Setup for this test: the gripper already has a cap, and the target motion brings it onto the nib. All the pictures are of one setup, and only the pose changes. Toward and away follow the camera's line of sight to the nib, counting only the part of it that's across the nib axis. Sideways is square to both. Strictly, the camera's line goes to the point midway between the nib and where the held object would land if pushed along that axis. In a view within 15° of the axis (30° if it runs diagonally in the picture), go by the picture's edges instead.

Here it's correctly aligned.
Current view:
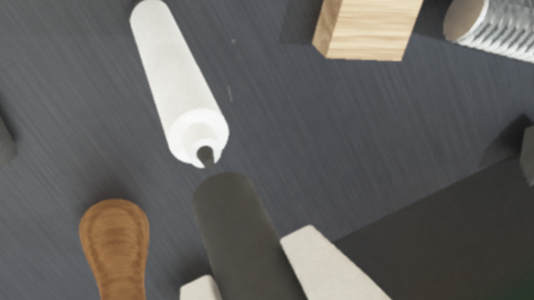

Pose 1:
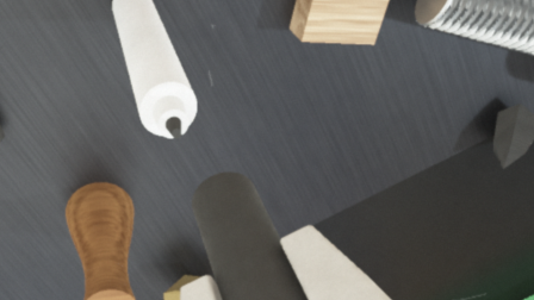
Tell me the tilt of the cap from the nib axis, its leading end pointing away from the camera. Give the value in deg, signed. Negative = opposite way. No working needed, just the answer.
0
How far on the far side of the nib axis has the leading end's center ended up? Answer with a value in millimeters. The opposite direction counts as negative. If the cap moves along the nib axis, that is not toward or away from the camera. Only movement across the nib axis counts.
4.7
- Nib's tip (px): (176, 133)

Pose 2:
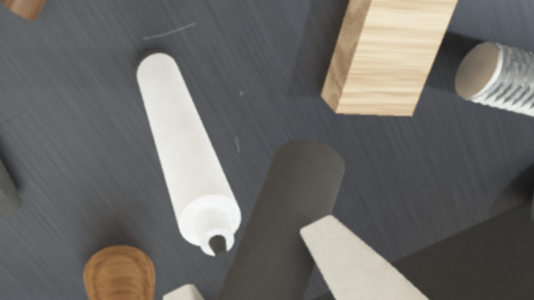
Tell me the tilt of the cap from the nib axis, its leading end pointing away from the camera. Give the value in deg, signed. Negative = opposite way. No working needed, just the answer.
-5
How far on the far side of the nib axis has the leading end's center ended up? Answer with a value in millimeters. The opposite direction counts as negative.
-15.4
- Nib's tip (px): (222, 255)

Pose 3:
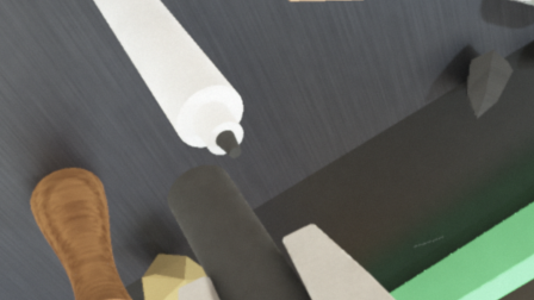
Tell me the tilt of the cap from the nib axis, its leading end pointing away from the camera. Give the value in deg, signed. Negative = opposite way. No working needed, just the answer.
-3
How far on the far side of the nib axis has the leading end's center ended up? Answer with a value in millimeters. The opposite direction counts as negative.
2.6
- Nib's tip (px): (235, 152)

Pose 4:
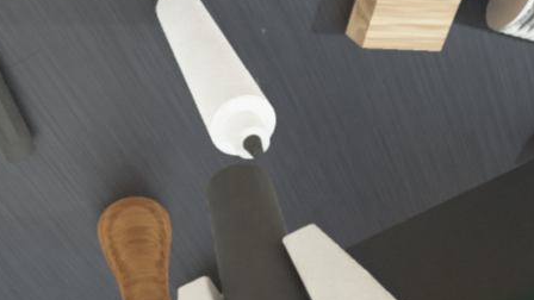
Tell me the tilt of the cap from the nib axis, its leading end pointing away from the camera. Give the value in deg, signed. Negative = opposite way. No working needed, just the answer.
-1
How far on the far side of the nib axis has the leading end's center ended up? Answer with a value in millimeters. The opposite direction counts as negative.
1.4
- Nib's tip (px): (258, 154)

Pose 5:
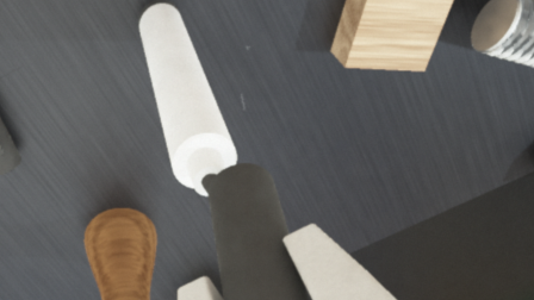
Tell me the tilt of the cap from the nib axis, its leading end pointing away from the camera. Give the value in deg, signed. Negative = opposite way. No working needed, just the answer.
-1
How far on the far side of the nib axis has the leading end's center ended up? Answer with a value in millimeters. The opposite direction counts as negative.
-1.1
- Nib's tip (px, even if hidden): (214, 194)
